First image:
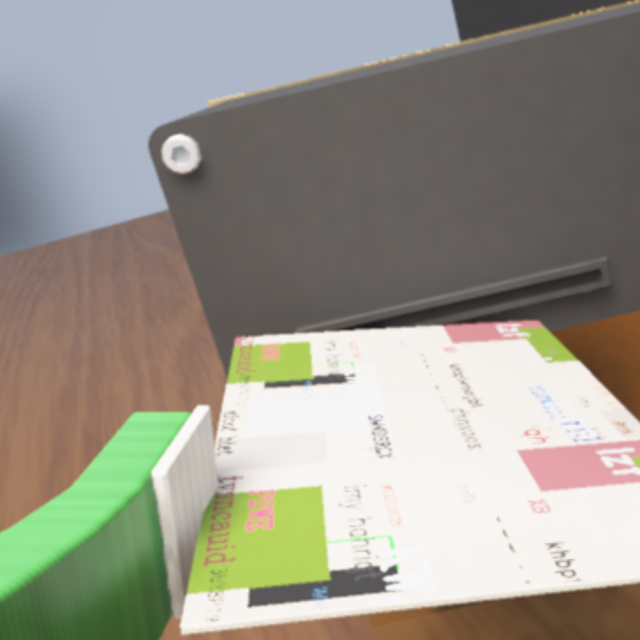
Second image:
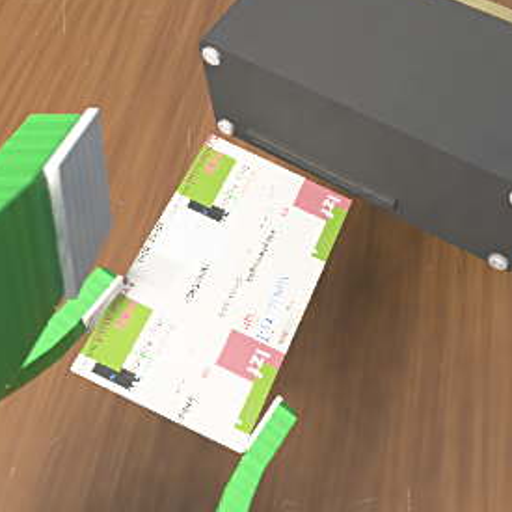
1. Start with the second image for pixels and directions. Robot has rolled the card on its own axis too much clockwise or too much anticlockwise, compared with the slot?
clockwise
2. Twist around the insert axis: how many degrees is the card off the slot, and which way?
13°, clockwise
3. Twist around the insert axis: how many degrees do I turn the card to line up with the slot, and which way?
13°, counterclockwise
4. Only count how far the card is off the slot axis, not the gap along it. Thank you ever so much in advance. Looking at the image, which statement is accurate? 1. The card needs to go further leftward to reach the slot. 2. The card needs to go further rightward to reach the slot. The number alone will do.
2
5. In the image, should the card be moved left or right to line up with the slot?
Right
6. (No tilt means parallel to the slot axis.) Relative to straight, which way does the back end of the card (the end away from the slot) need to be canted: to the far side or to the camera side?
Far side
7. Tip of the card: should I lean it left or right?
Right.
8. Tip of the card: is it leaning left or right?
Left.
